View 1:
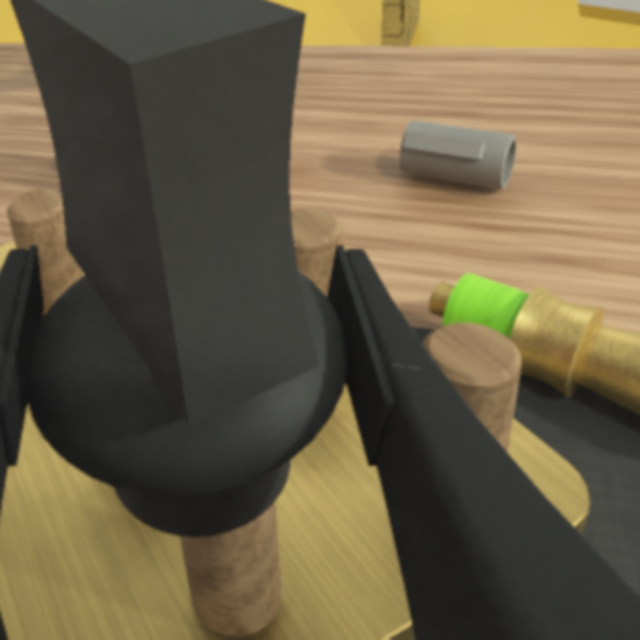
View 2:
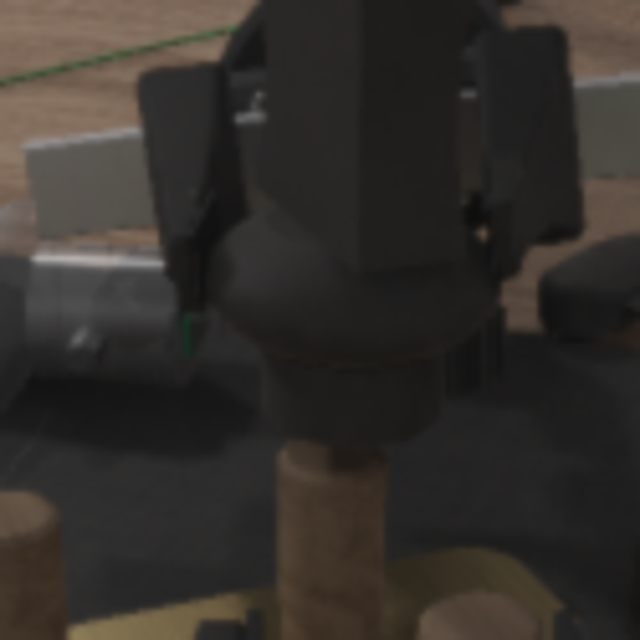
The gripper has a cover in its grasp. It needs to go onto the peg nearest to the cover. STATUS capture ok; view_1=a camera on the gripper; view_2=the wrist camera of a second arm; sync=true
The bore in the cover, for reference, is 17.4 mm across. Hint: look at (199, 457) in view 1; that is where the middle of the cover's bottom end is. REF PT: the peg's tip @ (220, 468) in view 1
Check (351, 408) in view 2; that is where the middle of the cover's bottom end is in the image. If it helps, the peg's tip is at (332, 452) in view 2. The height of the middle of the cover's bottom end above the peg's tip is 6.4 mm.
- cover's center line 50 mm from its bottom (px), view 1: (155, 179)
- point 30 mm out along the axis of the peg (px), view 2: (332, 274)
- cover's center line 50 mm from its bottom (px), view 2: (356, 99)
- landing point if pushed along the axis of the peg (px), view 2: (351, 444)
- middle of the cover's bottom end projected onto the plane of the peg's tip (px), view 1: (203, 485)

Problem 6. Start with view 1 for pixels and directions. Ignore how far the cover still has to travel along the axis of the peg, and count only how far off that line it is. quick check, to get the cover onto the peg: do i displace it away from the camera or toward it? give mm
away from the camera, 2.9 mm

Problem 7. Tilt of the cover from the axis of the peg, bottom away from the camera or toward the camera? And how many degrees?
0 degrees
